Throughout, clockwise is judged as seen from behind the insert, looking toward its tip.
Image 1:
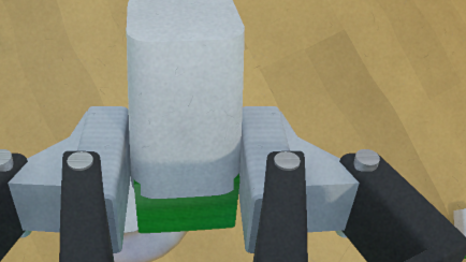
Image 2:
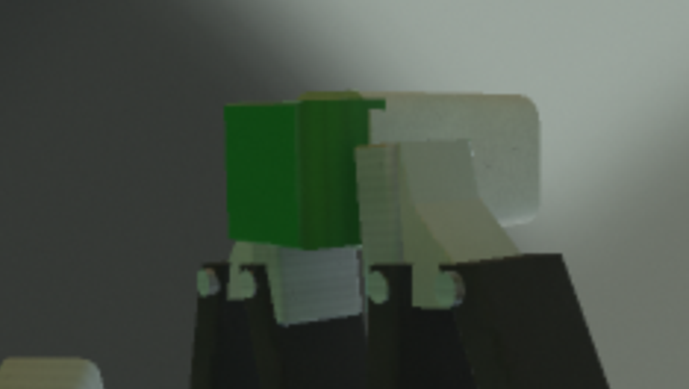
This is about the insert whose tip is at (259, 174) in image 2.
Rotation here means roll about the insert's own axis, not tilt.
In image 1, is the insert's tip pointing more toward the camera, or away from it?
away
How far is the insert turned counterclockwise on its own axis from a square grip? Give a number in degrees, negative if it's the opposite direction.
5
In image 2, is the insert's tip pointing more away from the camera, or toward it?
toward
